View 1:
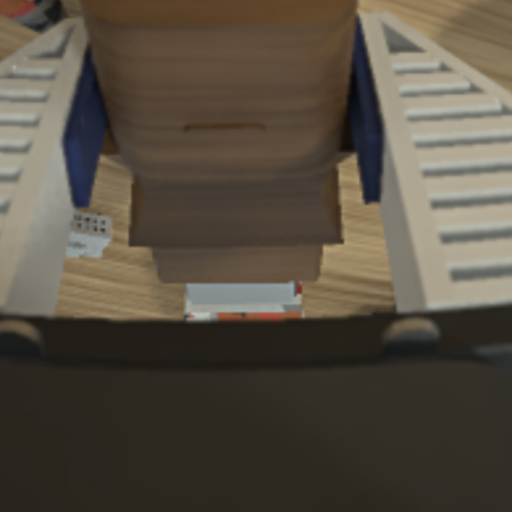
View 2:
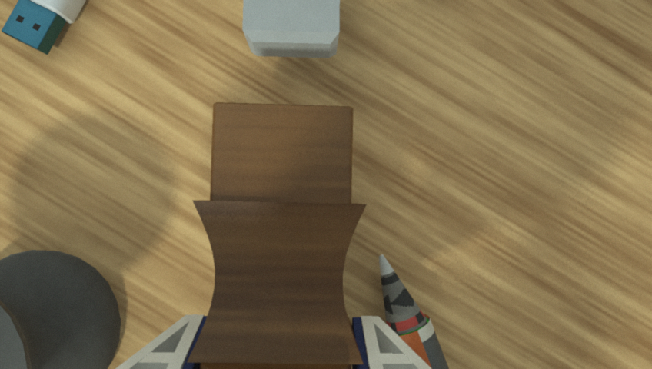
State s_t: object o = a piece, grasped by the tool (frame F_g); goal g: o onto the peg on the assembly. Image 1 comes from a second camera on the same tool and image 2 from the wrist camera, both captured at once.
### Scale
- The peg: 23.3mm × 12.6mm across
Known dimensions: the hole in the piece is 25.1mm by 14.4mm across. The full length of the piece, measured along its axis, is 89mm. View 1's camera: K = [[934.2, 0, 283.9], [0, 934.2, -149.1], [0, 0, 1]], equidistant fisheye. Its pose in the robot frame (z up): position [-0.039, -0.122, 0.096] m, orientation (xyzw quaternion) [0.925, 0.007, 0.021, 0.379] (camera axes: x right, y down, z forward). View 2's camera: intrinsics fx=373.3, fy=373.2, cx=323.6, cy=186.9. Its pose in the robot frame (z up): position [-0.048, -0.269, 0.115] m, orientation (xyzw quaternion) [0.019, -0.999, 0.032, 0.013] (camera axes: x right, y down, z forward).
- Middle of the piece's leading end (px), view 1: (238, 238)
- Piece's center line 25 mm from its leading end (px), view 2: (283, 220)
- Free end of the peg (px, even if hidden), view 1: (238, 241)
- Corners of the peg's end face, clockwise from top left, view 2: (252, 41), (330, 43), (329, 58), (257, 56)
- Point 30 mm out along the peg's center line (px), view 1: (232, 182)
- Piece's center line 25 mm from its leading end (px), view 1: (234, 180)
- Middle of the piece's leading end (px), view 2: (286, 114)
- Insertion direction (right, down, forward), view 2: [0.01, -1.00, 0.06]
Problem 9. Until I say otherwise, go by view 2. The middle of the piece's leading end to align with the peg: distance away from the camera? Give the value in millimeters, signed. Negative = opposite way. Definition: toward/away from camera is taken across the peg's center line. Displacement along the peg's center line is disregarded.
6.5
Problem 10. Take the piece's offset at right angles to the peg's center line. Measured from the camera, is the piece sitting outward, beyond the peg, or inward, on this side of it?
Inward
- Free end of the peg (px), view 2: (292, 50)
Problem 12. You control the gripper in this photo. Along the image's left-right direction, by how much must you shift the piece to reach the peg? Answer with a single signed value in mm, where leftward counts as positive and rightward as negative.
-1.1 mm
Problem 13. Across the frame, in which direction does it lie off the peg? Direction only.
left
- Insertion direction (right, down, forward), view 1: [-0.01, 0.71, 0.70]
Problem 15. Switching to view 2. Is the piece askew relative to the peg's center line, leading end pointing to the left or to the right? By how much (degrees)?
0°
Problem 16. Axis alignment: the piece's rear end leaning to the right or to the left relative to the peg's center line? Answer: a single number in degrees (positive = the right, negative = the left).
0
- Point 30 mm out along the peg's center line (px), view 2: (290, 166)
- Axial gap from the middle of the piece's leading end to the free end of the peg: 18.5 mm
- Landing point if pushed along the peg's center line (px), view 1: (241, 270)
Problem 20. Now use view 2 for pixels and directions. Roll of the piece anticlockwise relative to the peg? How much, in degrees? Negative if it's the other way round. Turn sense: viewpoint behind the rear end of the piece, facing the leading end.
0
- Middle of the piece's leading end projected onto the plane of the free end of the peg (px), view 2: (288, 38)
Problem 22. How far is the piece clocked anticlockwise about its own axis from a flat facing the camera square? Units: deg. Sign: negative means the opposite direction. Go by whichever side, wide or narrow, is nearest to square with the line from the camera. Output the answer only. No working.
5
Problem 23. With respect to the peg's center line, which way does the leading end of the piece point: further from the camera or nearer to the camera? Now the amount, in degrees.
2° nearer
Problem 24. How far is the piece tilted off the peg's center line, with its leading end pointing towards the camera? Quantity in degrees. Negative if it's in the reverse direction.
2
